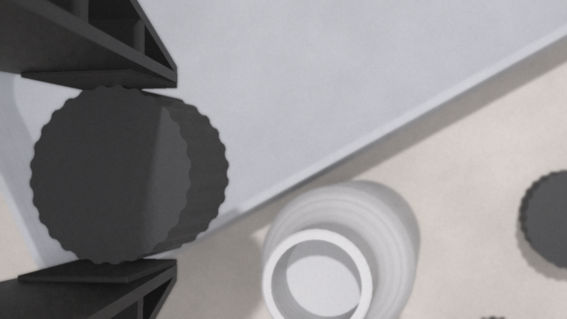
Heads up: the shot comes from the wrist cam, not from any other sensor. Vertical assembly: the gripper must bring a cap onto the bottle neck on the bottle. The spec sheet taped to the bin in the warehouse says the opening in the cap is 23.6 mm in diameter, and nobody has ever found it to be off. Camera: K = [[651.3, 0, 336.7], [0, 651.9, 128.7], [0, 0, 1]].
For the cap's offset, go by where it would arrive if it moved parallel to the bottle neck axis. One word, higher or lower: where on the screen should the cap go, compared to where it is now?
lower
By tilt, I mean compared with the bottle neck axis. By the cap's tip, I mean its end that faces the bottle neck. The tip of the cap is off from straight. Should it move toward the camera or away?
away
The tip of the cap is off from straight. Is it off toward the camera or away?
toward
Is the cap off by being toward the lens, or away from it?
Away from the lens, 19 mm.
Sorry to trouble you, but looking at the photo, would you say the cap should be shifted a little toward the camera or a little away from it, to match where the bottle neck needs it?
toward
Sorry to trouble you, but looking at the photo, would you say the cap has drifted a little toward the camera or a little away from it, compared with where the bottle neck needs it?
away
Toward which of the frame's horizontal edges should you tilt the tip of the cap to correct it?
Toward the top edge
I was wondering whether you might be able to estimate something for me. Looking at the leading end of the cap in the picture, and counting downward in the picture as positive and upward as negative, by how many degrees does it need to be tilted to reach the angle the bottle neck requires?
-2°
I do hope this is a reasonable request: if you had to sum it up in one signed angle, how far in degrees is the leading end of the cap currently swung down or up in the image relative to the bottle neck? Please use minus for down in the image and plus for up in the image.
-2°
